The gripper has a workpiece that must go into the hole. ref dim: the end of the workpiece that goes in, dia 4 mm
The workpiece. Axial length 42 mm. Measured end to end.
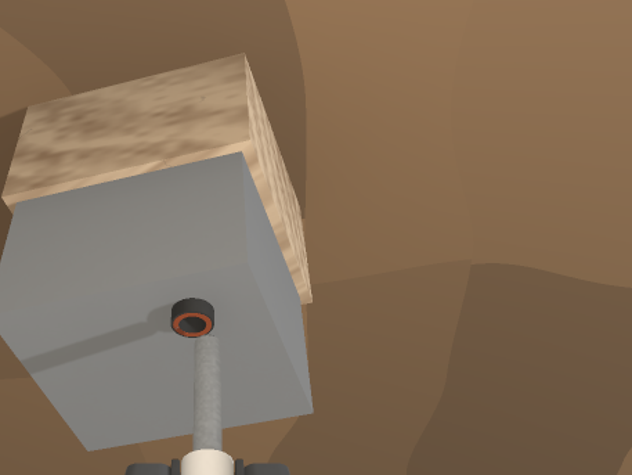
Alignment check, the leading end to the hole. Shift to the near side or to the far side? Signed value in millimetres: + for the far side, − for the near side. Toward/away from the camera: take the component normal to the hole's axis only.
0.6
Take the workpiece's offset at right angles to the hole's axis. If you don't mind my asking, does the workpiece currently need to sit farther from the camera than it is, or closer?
farther
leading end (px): (207, 339)
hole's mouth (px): (192, 324)
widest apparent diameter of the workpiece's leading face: 18 px
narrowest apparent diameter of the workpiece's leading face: 11 px
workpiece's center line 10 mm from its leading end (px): (207, 403)
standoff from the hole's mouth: 3.0 mm
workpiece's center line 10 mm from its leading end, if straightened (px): (207, 403)
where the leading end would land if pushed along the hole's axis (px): (207, 322)
